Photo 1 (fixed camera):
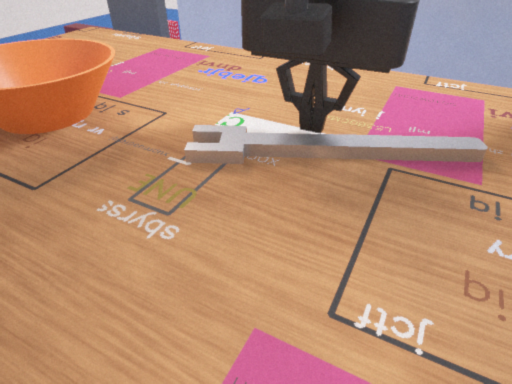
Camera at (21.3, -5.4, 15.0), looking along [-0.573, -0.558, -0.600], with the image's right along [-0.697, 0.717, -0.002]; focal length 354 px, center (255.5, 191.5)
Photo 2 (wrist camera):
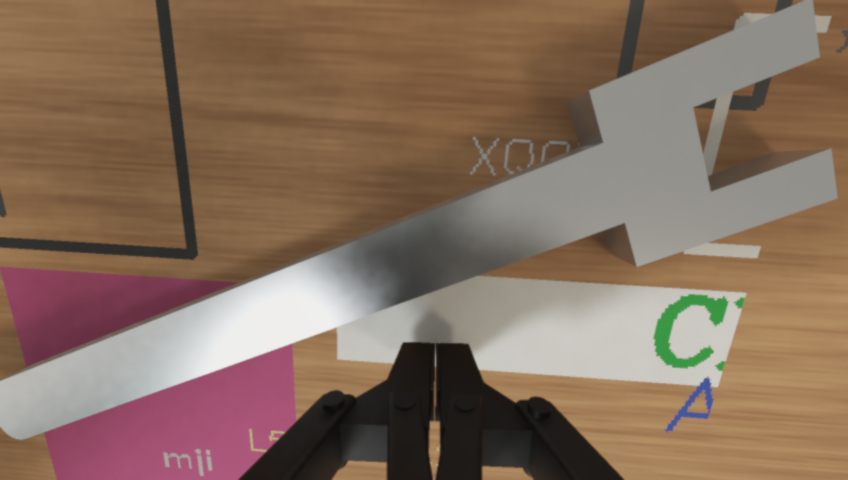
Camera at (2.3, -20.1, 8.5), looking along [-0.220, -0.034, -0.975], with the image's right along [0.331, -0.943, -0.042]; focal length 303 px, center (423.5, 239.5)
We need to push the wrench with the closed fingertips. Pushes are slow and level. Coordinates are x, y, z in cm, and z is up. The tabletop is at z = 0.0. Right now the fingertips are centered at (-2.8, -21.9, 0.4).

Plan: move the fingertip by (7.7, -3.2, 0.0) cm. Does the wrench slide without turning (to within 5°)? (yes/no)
no
